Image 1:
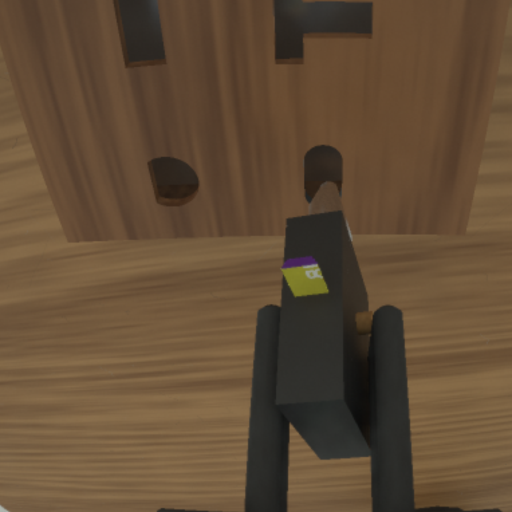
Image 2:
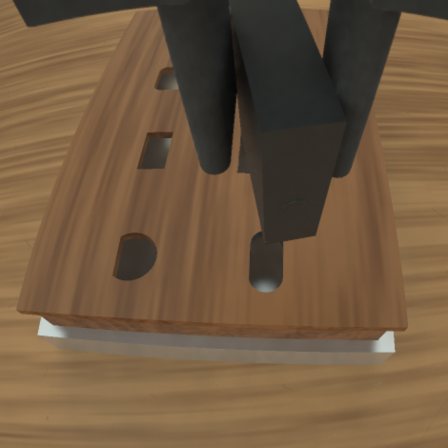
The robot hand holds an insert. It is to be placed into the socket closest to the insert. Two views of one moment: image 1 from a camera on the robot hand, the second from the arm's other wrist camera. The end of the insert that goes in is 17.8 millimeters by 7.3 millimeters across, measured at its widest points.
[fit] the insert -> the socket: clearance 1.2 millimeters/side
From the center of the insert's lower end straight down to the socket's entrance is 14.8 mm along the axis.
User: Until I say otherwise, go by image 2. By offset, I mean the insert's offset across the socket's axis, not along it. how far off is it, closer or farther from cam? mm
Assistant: farther, 6 mm
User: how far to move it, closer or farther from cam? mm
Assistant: closer, 6 mm
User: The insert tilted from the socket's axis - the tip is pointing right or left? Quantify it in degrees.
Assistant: Right, 1 deg
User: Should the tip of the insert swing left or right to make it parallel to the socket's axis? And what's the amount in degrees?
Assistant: Left, 1 deg
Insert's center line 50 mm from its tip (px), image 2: (278, 82)
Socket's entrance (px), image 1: (323, 177)
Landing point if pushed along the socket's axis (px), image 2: (273, 243)
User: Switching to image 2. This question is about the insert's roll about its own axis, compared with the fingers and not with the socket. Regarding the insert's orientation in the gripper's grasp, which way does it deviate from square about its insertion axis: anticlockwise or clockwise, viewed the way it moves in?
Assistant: Anticlockwise
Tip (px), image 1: (331, 194)
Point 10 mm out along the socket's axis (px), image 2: (267, 242)
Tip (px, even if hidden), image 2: (274, 215)
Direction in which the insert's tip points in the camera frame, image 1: [-0.01, -0.85, 0.53]
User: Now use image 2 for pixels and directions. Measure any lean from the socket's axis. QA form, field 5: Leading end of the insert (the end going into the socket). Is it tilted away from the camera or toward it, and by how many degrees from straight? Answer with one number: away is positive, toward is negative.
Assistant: 9°
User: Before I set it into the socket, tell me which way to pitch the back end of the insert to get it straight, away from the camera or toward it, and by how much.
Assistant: Away from the camera by 9°
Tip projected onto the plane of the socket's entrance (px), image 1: (330, 159)
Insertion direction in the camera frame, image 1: [-0.03, -0.75, 0.66]
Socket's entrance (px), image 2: (266, 260)
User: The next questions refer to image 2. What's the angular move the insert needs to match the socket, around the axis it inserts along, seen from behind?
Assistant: 13 degrees clockwise
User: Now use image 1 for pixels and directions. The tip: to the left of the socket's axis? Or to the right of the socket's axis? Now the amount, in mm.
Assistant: Right, 2 mm
